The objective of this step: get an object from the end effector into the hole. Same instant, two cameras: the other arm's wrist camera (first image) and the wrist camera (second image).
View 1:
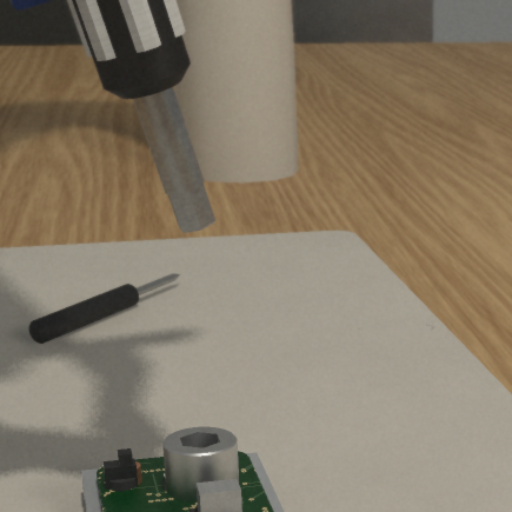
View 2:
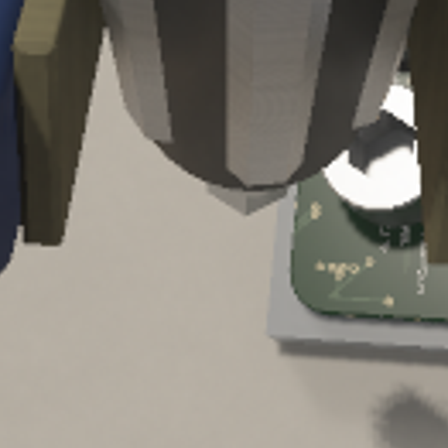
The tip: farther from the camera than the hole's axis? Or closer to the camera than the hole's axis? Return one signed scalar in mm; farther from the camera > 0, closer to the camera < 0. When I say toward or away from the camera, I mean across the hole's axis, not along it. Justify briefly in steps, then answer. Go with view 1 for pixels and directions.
View 1: tip at (197, 225), hole at (200, 439)
View 2: tip at (248, 172), hole at (381, 145)
Let g be the gap along the axis, d the offset away from view 1's camera, and s the offset to the right in view 1
s ≈ 2.4 mm
In view 1 it looks 51.3 mm out along the axis: 0.92 g + 0.38 d = 51.3
In view 2 it looks -12.7 mm across the axis (right is positive): -0.76 d - 0.65 s = -12.7
Solving: g = 49.7 mm, d = 14.7 mm
Answer: 14.7

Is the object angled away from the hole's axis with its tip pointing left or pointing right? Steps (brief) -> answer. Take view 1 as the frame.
Tip at (197, 225)
50 mm back along its center line: (127, 16)
If it were straight, that would be at (185, 6)
The difference has a component of 58.9 px left
At about 4.57 px/mm, that's 58.9 / 4.57 = 12.9 mm
Its rear end leans asin(12.9 / 50) = 15° that way, so its tip points right
Answer: Right

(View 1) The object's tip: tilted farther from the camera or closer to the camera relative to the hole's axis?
Farther

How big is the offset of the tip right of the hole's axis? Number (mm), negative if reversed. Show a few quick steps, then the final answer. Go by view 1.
Tip at (197, 225), hole at (200, 439)
Gap along the axis ≈ 49.5 mm
Pushed straight in, it lands at (208, 417)
Its miss has a component of 9.7 px right
Scale that way ≈ 4.06 px/mm
Offset = 9.7 / 4.06 = 2.4 mm
Answer: 2.4
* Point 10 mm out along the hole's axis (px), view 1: (197, 401)
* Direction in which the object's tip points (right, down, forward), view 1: [0.23, 0.84, 0.49]
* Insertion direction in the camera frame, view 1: [-0.01, 0.92, 0.39]
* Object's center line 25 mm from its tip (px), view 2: (251, 109)
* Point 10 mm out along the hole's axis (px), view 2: (367, 128)
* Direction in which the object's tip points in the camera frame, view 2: [-0.06, 0.29, 0.95]
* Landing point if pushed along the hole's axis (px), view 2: (342, 248)

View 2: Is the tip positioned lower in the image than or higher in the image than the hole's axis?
Lower

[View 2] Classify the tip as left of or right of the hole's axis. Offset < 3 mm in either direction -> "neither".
Left
